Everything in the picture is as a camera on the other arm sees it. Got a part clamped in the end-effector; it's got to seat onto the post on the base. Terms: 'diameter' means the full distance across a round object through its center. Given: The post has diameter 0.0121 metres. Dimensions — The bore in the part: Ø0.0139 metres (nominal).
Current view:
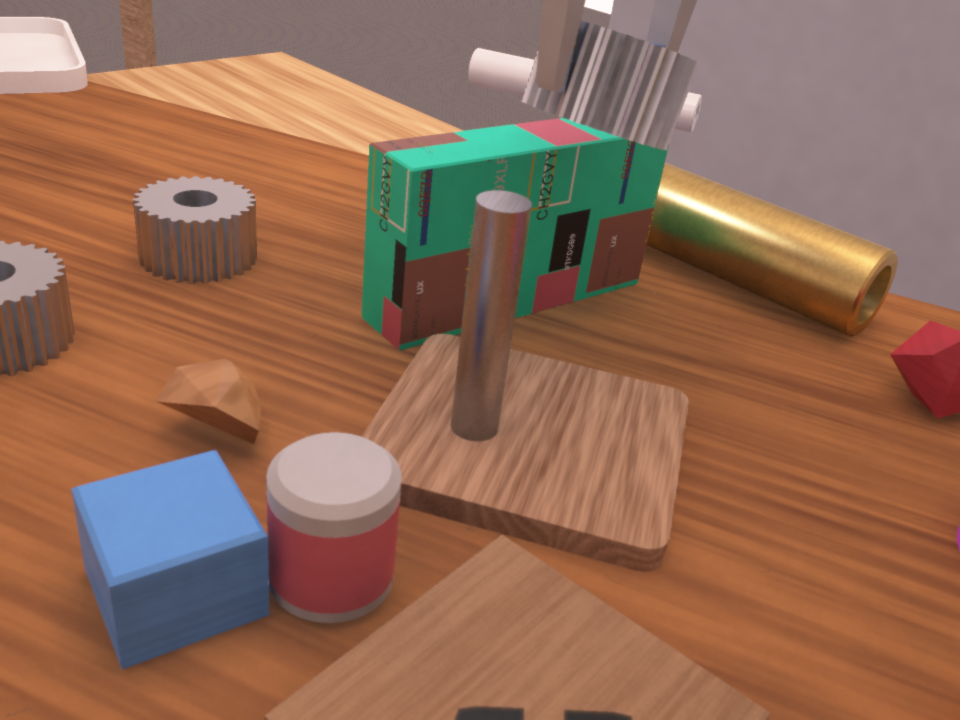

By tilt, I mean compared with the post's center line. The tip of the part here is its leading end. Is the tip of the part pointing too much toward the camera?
Yes
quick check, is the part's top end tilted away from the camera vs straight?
yes
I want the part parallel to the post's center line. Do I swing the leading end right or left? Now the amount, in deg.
right, 10.0°
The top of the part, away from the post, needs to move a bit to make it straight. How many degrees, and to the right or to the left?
10.0° to the left
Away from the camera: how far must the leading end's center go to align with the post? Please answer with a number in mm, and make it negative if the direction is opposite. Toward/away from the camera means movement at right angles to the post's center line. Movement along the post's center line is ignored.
-38.8
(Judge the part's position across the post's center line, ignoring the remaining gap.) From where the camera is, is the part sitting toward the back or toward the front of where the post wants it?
back
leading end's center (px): (593, 125)
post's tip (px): (504, 201)
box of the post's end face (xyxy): [476, 190, 531, 212]
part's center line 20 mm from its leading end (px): (622, 43)
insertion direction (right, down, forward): [-0.11, 0.84, 0.53]
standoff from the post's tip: 7.5 mm
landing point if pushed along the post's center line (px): (588, 154)
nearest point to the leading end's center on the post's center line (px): (508, 168)
